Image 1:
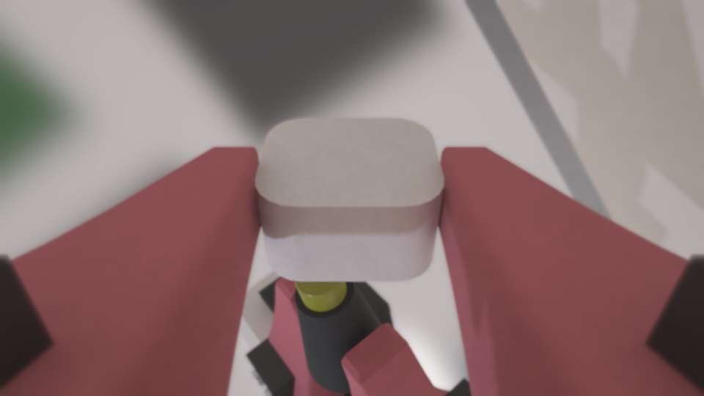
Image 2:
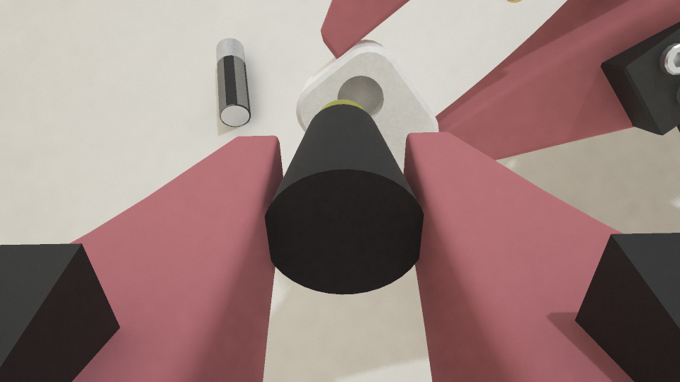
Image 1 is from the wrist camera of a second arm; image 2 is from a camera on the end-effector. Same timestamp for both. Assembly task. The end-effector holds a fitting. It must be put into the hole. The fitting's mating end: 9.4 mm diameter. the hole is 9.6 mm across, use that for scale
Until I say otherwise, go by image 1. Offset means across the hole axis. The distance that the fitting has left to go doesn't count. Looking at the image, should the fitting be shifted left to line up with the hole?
No

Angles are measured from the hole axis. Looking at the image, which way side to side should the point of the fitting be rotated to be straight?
Right

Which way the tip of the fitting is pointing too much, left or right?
It points too much to the left.

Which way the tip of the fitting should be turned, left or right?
It should be turned to the right.

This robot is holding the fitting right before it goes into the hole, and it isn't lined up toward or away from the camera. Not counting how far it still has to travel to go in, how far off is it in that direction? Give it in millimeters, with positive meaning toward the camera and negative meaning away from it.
-4.0 mm

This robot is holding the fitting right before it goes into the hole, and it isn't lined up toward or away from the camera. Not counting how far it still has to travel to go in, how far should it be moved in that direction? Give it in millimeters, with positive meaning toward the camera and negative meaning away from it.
+4.0 mm

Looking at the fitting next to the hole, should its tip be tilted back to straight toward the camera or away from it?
Its tip should be tilted back away from the camera.

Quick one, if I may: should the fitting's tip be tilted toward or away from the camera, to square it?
Away
